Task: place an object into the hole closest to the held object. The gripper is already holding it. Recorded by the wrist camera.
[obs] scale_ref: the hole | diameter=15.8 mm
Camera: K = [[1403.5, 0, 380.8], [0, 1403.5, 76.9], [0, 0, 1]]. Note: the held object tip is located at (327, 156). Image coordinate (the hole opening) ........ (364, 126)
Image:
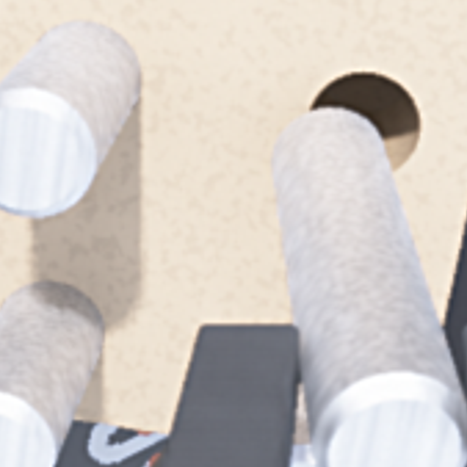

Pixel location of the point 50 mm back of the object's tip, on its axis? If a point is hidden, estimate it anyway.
(374, 361)

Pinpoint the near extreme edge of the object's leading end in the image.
(330, 114)

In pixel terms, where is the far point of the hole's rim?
(359, 179)

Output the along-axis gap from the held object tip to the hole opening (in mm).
3 mm

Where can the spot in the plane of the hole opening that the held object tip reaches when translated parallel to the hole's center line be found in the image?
(327, 149)

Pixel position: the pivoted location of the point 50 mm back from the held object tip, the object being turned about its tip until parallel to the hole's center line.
(309, 317)

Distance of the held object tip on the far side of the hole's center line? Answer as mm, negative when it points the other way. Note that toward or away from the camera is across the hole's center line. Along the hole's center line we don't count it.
4

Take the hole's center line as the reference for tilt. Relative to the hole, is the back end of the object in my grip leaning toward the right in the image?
Yes

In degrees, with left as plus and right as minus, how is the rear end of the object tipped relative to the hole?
-8°

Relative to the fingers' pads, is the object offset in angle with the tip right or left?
Left

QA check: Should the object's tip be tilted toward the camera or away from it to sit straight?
The tip should be tilted 6° away from the camera.

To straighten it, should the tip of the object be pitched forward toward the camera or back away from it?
The tip should be pitched back away from the camera.
